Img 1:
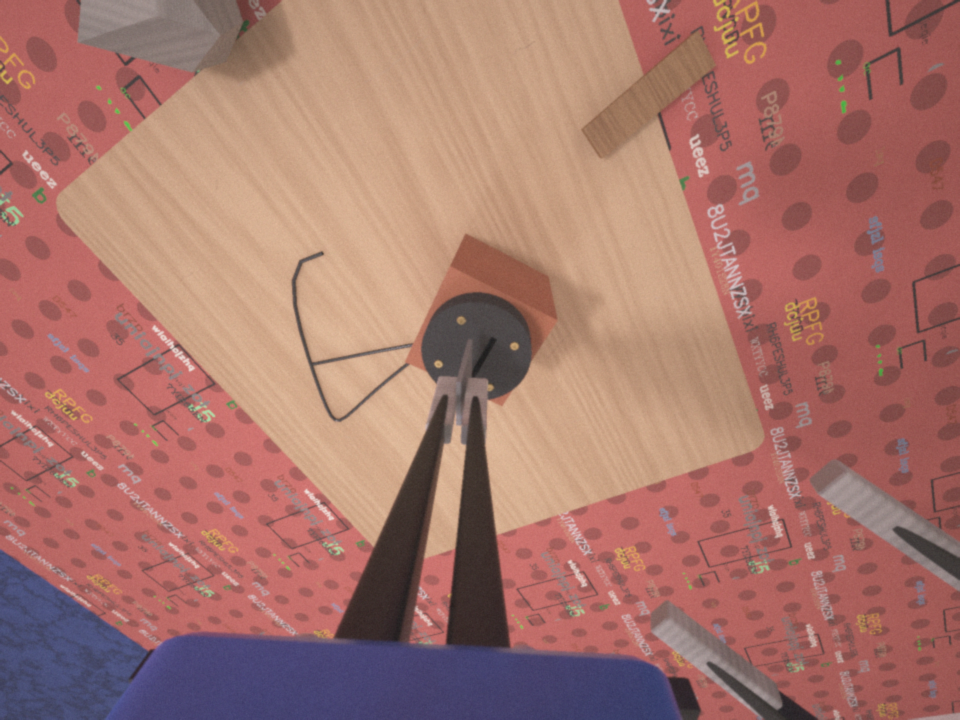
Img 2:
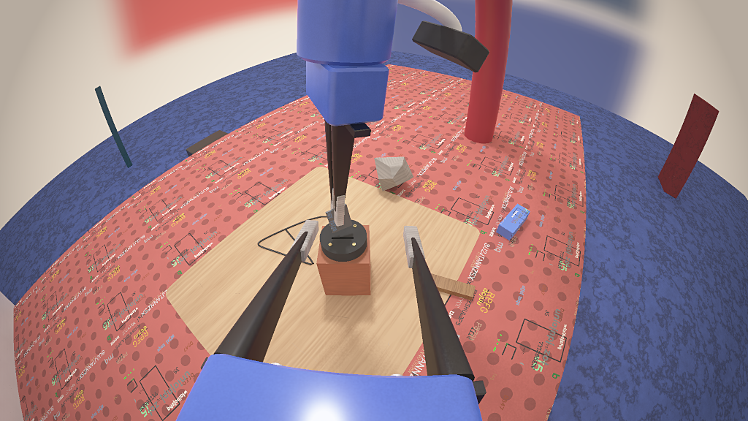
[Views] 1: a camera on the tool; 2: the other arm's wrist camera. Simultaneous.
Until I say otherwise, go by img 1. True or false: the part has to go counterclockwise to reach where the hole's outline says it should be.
False.
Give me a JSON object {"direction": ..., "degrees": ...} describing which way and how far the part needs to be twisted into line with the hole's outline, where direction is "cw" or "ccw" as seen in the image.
{"direction": "cw", "degrees": 24}
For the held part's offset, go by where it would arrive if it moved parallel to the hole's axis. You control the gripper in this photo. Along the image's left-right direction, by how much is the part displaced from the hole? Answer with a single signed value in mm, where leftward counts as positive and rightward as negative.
+6 mm
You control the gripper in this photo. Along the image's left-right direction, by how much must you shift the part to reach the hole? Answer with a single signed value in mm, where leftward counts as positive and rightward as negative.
-6 mm
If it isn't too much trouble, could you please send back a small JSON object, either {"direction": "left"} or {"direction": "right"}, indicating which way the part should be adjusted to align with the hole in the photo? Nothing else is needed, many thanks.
{"direction": "right"}
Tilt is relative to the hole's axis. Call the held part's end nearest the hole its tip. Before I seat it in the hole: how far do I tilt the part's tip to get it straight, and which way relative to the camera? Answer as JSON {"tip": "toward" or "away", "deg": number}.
{"tip": "away", "deg": 7}
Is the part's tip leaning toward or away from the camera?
It's leaning toward the camera.
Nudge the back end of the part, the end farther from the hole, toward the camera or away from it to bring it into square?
Toward the camera
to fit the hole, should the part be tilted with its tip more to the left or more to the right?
left
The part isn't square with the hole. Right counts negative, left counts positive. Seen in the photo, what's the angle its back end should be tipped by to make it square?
-2°
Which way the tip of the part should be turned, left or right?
It should be turned to the left.
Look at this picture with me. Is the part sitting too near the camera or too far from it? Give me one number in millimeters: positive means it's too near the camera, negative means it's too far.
+2 mm
